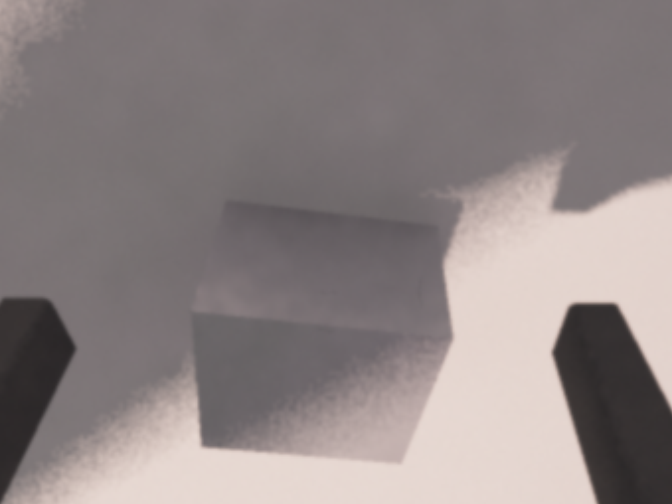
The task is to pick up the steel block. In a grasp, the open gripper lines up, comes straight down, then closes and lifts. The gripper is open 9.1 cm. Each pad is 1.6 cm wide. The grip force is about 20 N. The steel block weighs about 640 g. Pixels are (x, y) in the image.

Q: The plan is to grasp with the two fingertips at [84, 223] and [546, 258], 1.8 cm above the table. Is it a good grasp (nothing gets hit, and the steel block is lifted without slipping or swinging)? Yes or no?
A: No
